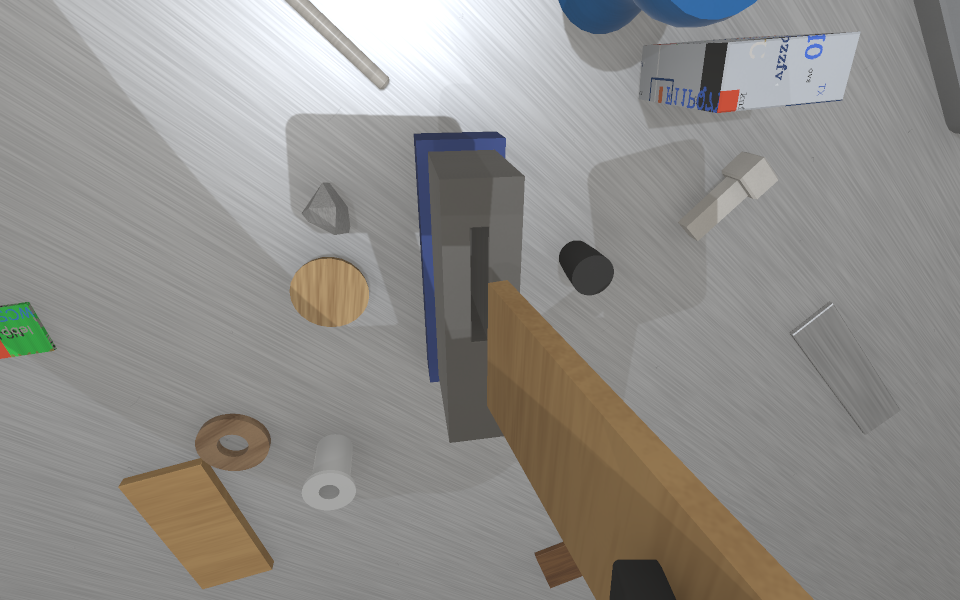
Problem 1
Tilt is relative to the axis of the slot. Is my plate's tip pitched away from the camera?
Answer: No.

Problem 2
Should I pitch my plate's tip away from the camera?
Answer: Yes.

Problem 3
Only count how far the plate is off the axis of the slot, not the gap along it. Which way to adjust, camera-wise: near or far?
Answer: Near.

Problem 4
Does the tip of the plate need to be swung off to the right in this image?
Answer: Yes.

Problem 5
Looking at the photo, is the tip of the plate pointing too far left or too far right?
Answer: It's pointing too far left.

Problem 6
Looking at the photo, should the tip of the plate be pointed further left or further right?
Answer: It should be pointed further right.
